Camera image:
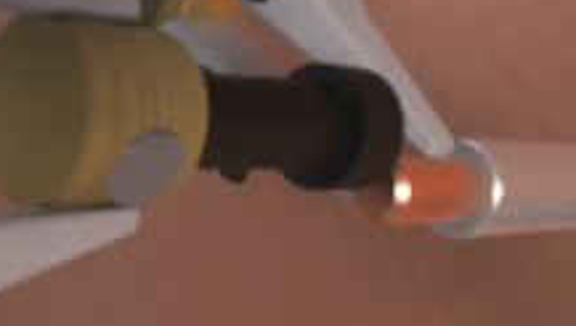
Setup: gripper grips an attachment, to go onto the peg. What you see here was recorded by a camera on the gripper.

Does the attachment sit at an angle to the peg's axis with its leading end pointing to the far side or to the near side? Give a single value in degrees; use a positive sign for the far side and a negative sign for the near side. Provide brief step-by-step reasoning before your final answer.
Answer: Leading end at (355, 128)
50 mm back along its center line: (101, 113)
If it were straight, that would be at (101, 113)
The difference has a component of 0.0 px to the near side
At about 5.33 px/mm, that's 0.0 / 5.33 = 0.0 mm
Its rear end leans asin(0.0 / 50) = 0° that way
Answer: 0

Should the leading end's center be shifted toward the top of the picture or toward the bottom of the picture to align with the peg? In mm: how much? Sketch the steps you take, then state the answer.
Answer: Leading end at (355, 128), peg at (374, 189)
Gap along the axis ≈ 0.1 mm
Pushed straight on, it lands at (356, 128)
Its miss has a component of 60.1 px toward the top of the picture
Scale that way ≈ 6.36 px/mm
Offset = 60.1 / 6.36 = 9.4 mm
Answer: Down, 9.4 mm

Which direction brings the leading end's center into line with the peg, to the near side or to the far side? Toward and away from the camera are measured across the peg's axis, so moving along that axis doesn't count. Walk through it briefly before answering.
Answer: Leading end at (355, 128), peg at (374, 189)
Gap along the axis ≈ 0.1 mm
Pushed straight on, it lands at (356, 128)
Its miss has a component of 19.5 px to the far side
Scale that way ≈ 5.08 px/mm
Offset = 19.5 / 5.08 = 3.8 mm
Answer: Near side

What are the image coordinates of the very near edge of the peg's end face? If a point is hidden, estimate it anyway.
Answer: (396, 190)

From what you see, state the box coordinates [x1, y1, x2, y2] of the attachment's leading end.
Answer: [309, 67, 406, 189]

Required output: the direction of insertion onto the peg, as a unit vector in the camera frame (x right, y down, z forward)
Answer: [0.62, 0.03, 0.79]

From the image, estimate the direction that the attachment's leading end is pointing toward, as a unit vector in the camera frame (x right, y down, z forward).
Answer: [0.62, 0.03, 0.79]
